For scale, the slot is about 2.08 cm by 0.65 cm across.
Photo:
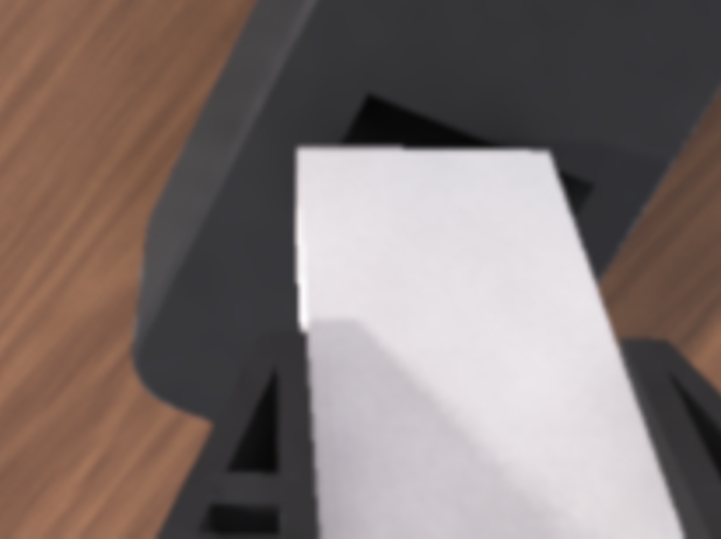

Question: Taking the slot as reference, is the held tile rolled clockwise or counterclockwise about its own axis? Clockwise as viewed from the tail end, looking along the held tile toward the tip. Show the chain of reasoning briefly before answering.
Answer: Across its tip, its midline runs from [296, 176] to [545, 179]
Matched to the slot, that would run from [308, 132] to [531, 222]
So it's rolled about 24° counterclockwise
So: Counterclockwise
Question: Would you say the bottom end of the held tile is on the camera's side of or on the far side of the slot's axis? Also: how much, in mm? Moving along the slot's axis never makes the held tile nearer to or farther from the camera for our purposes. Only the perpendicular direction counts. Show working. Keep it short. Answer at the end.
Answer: Tip at [420, 178], slot at [464, 169]
Gap along the axis ≈ 3.7 mm
Pushed straight in, it lands at [415, 150]
Its miss has a component of 27.9 px towards the camera
Scale that way ≈ 10.46 px/mm
Offset = 27.9 / 10.46 = 2.7 mm
So: 2.7 mm to the camera's side
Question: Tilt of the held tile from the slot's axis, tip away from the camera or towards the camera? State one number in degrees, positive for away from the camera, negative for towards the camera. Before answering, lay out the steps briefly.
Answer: If it were straight, the held tile would be seen about 36° from end-on
It's seen about 36° from end-on
Its tail end leans 36 - 36 = 0°
So: 0
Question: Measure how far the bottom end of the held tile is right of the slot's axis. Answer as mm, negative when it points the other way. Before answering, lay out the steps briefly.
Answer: Tip at [420, 178], slot at [464, 169]
Gap along the axis ≈ 3.7 mm
Pushed straight in, it lands at [415, 150]
Its miss has a component of 44.3 px left
Scale that way ≈ 12.1 px/mm
Offset = 44.3 / 12.1 = 3.7 mm
So: -3.7
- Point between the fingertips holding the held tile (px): [459, 389]
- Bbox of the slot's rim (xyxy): [334, 92, 595, 245]
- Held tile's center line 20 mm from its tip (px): [456, 366]
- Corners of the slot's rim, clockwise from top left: [367, 92], [595, 185], [559, 245], [334, 154]
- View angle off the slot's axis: 36°
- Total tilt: 0°
